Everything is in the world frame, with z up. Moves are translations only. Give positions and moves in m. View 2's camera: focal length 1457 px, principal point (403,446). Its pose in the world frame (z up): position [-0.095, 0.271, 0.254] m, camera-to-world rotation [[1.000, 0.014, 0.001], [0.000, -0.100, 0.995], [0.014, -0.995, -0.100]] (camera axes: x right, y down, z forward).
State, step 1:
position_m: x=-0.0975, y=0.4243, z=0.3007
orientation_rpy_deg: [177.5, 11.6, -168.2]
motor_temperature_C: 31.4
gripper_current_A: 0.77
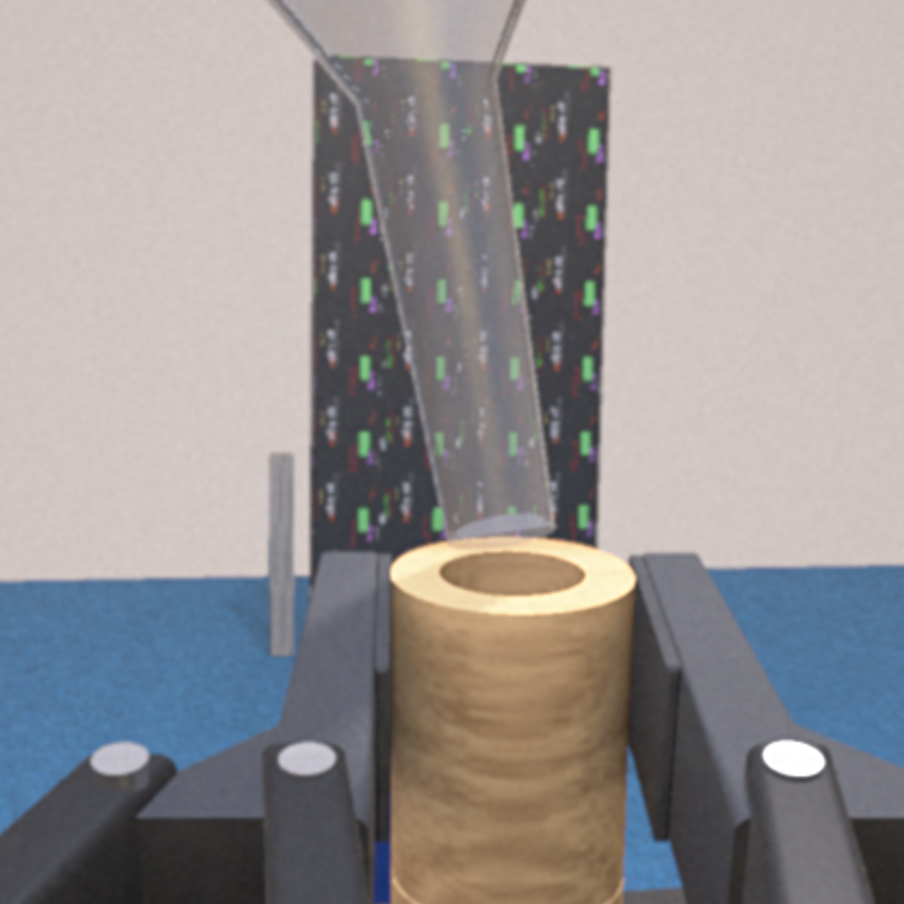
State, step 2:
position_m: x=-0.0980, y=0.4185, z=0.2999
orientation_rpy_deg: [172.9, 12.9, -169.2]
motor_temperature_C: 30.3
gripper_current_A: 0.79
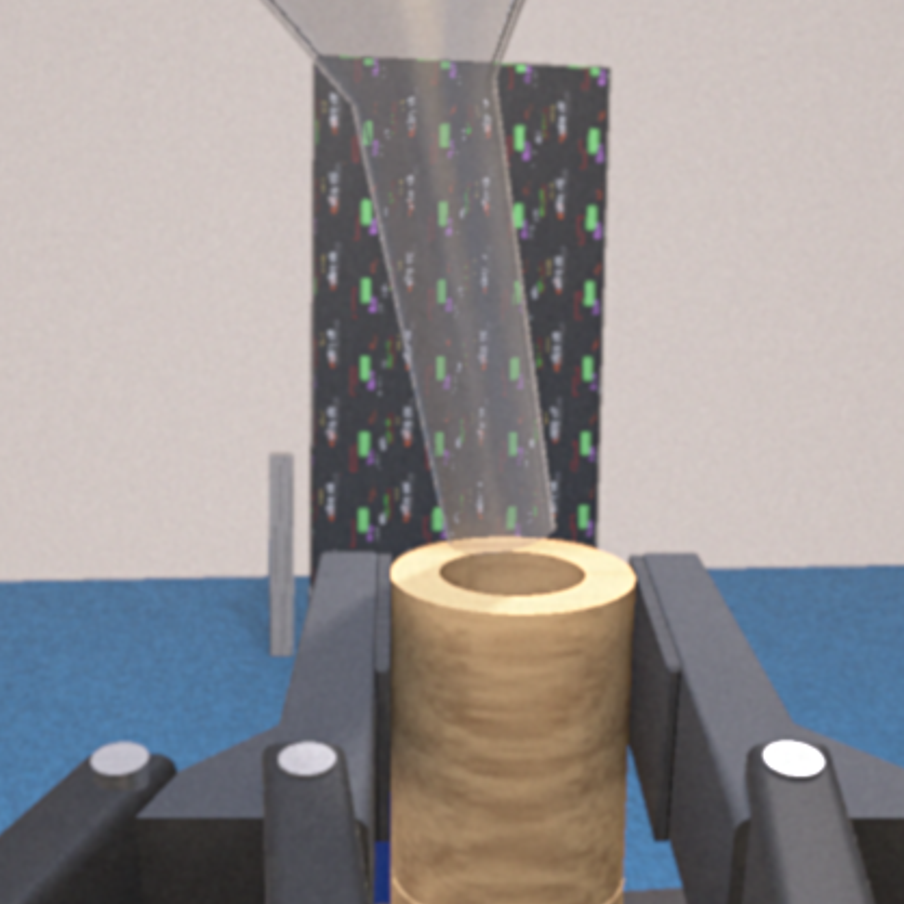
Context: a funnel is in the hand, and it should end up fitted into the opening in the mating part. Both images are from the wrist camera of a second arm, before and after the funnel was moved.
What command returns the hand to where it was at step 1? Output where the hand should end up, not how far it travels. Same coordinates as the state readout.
x=-0.0975, y=0.4243, z=0.3007

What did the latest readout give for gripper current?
0.79 A
